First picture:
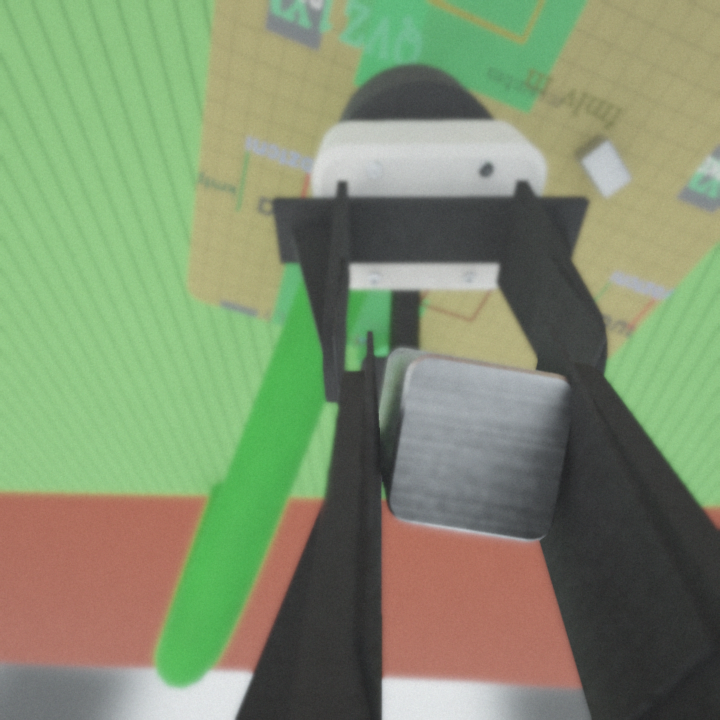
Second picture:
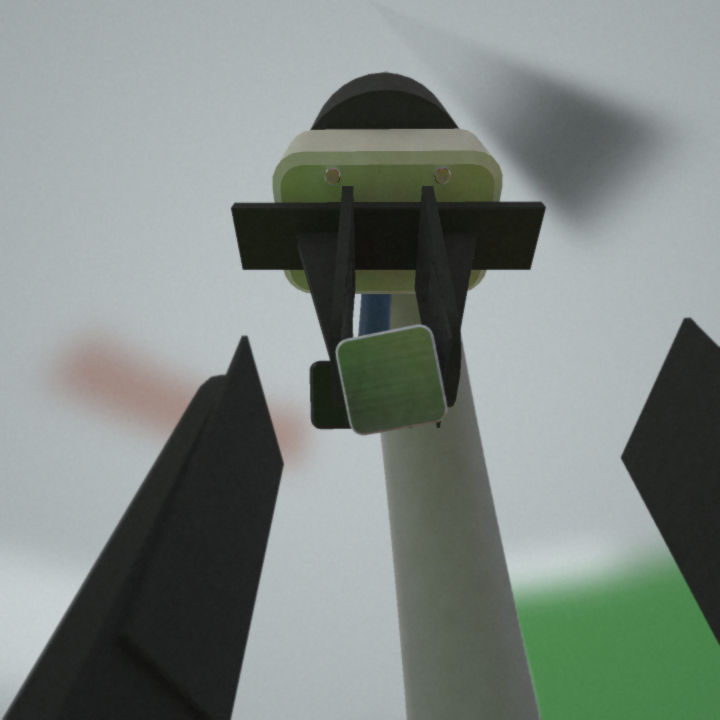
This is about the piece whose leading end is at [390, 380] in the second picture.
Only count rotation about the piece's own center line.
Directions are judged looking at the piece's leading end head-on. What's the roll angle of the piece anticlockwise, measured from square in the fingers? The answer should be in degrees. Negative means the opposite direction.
12
